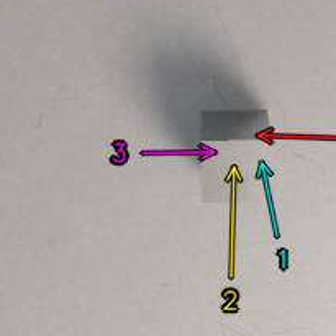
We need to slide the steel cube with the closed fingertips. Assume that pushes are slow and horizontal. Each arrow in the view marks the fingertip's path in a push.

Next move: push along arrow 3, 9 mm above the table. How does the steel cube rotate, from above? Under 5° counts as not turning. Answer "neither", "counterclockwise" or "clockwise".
neither
